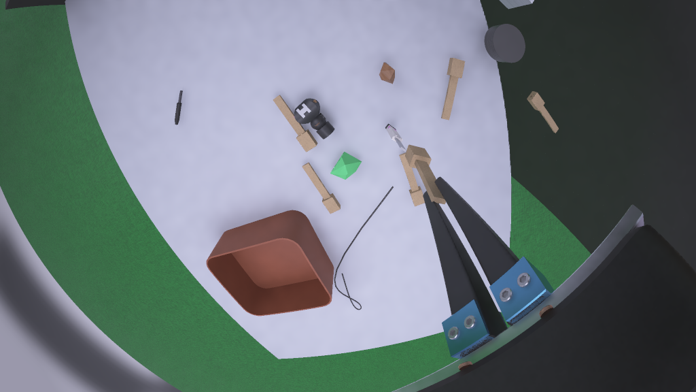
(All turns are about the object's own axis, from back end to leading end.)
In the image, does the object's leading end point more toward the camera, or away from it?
Away
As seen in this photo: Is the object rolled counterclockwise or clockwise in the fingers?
Counterclockwise
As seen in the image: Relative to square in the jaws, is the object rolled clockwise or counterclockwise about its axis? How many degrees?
23.0° counterclockwise
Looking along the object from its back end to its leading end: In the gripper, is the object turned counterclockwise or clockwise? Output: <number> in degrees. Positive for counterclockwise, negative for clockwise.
23.0
